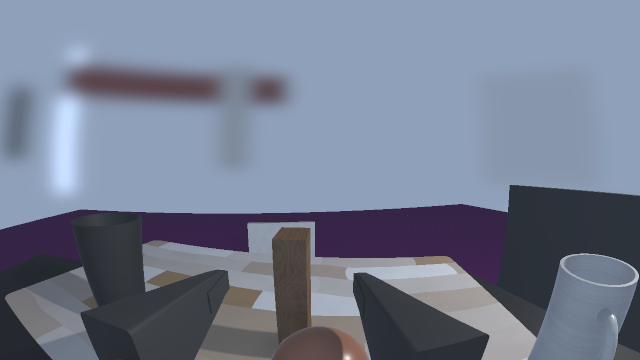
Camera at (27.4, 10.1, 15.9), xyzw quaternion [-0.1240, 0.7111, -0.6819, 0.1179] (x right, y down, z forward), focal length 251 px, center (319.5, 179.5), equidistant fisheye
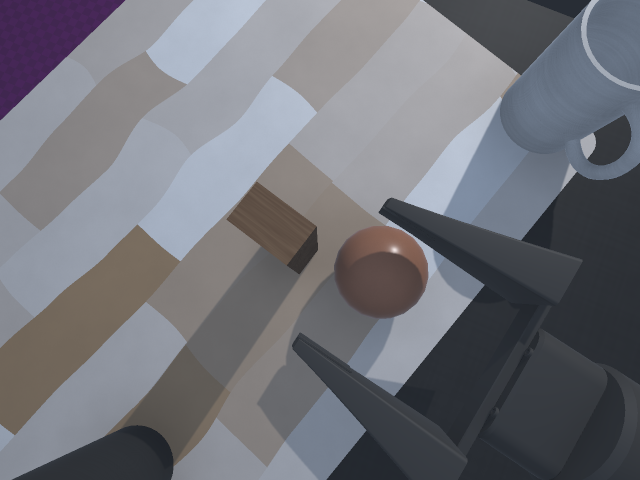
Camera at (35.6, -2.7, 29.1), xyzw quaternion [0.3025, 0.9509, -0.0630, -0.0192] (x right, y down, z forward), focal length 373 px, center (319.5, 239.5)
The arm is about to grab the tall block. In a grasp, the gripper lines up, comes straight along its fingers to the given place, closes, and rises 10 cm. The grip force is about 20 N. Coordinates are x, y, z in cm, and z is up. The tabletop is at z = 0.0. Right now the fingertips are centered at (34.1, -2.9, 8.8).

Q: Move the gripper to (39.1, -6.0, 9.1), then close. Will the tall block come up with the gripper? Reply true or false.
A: false

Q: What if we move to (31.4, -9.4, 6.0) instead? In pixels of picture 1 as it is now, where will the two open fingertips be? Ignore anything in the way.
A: (305, 286) and (396, 282)

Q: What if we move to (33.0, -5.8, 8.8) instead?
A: (266, 268) and (376, 267)
